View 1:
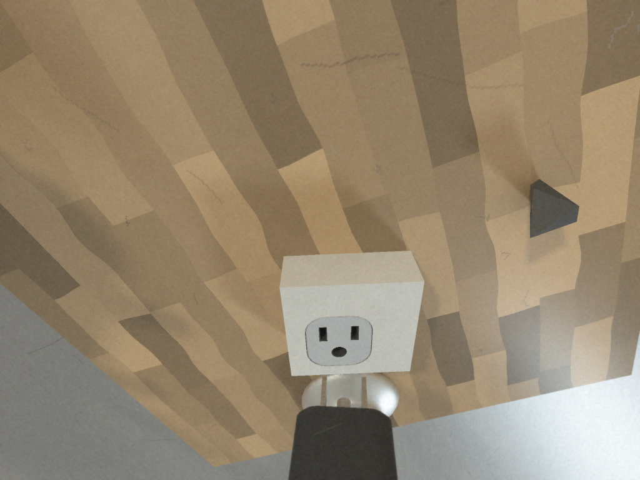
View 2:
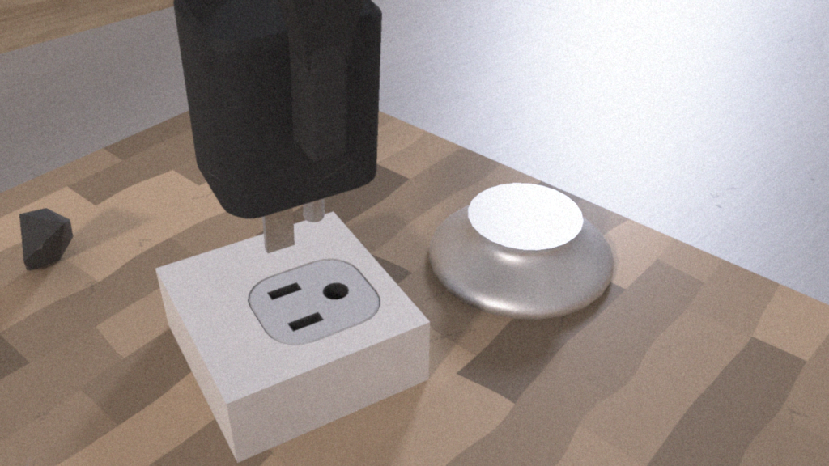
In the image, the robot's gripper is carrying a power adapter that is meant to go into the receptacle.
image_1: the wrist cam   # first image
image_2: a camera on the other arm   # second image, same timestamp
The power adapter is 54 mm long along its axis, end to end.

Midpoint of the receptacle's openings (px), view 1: (339, 342)
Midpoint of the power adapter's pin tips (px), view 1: (343, 390)
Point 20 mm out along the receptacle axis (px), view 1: (342, 386)
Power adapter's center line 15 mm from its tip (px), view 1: (343, 435)
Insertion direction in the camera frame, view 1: [-0.02, -0.53, 0.85]
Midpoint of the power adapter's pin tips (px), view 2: (290, 224)
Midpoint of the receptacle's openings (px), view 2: (314, 299)
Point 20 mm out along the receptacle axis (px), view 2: (308, 233)
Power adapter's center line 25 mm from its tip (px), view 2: (285, 132)
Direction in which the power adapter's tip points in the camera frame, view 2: [-0.05, 0.75, 0.66]
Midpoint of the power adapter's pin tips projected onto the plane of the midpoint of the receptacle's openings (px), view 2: (298, 304)
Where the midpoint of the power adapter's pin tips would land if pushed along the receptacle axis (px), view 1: (339, 335)
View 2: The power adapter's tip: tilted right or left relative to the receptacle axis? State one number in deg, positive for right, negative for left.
-2
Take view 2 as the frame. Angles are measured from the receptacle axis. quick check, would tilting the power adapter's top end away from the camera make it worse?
no
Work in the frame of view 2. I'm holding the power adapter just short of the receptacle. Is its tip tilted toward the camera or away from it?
Away from the camera.
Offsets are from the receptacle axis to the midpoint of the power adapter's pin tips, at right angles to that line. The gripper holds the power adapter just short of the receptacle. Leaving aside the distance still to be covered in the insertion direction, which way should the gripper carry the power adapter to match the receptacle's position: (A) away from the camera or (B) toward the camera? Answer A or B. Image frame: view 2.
A
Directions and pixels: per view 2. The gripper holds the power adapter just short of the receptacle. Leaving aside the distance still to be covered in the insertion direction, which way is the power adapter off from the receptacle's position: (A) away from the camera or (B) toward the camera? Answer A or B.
B
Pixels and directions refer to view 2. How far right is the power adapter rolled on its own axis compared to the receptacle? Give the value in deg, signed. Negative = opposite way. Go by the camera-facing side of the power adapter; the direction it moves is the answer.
-1
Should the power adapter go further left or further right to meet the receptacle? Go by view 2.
right
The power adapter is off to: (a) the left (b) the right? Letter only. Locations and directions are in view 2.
a
